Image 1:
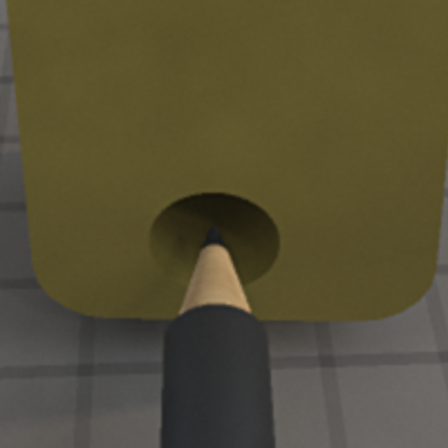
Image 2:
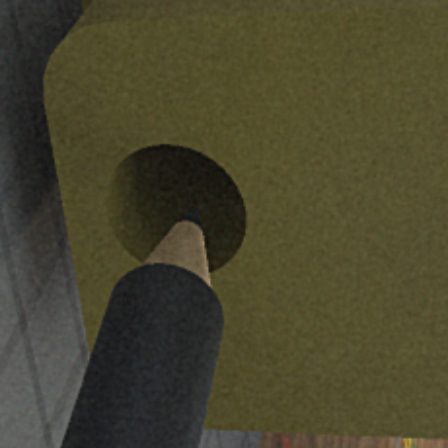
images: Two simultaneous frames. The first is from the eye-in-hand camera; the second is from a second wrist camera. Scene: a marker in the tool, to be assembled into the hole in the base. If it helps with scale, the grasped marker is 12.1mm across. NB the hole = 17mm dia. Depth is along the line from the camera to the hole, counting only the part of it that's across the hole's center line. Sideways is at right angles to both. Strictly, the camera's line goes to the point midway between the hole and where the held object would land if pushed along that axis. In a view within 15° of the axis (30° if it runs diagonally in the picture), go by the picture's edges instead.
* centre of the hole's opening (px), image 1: x=214, y=242
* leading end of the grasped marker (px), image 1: x=213, y=230
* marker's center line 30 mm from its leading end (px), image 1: x=217, y=407
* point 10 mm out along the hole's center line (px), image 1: x=212, y=300
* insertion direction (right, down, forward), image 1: [0.03, -0.50, 0.86]
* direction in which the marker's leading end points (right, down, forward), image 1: [0.00, -0.43, 0.90]
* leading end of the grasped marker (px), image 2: x=193, y=211
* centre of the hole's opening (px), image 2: x=175, y=211
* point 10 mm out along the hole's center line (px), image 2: x=154, y=255
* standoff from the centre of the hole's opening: 0.2 mm
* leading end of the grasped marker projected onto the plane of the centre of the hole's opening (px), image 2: x=193, y=210
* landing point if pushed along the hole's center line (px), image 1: x=213, y=229

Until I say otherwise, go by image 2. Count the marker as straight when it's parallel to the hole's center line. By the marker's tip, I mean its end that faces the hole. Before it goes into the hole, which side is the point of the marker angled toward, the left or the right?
It's angled toward the left.

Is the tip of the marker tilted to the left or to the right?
The tip is tilted to the left.

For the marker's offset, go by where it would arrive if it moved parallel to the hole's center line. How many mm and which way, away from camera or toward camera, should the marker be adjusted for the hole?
1.2 mm away from the camera.

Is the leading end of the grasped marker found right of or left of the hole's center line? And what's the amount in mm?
right, 1.9 mm

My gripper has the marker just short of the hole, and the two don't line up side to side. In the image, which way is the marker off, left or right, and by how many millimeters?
Right, 1.9 mm

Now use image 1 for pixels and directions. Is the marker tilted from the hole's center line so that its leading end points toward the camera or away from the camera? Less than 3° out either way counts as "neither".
away
